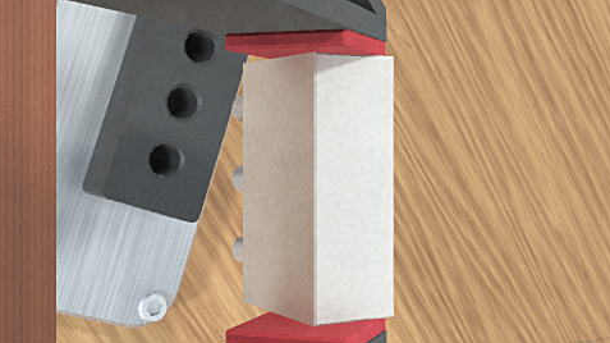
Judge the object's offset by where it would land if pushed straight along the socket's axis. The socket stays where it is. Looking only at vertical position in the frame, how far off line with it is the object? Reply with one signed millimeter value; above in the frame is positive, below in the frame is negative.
-13 mm

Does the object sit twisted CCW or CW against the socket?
It sits twisted 18° CCW.

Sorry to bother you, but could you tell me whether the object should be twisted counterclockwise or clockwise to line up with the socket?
Clockwise

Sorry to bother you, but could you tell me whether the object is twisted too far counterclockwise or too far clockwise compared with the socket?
Counterclockwise

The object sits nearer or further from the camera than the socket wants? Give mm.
Nearer, 1 mm.
